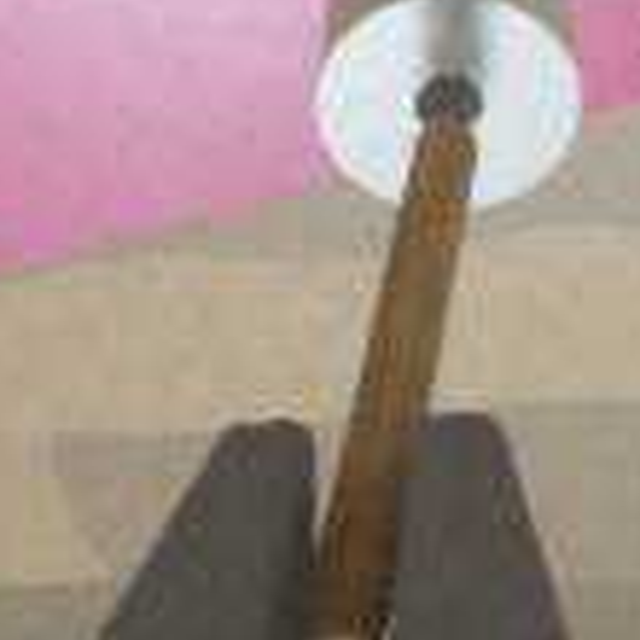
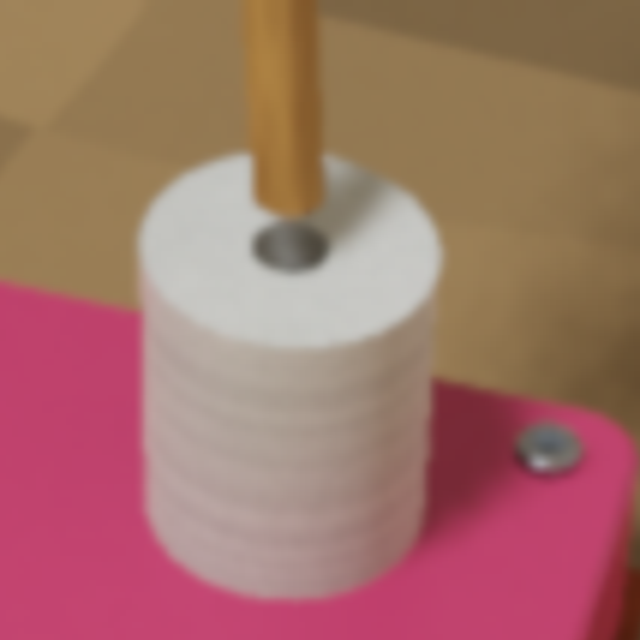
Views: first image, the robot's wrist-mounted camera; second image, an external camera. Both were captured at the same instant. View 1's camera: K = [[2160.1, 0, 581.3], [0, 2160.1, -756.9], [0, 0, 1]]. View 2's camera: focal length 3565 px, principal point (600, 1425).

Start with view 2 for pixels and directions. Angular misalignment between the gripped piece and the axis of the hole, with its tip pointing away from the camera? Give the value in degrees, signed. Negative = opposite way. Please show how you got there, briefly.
If it were straight, the gripped piece would be seen about 52° from end-on
It's seen about 60° from end-on
Its tail end leans 60 - 52 = 8° away from the camera, so its tip points towards the camera
=> -8
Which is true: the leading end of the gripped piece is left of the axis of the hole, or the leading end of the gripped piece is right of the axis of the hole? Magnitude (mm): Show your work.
Tip at (289, 200), hole at (290, 247)
Gap along the axis ≈ 3.3 mm
Pushed straight in, it lands at (288, 250)
Its miss has a component of 2.3 px left
Scale that way ≈ 17.87 px/mm
Offset = 2.3 / 17.87 = 0.1 mm
=> Left, 0.1 mm
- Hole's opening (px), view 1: (448, 104)
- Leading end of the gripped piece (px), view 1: (447, 144)
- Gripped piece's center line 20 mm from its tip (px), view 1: (395, 385)
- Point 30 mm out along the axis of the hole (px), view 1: (439, 516)
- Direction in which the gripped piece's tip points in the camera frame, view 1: [0.08, -0.24, 0.97]
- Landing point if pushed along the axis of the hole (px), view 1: (448, 107)
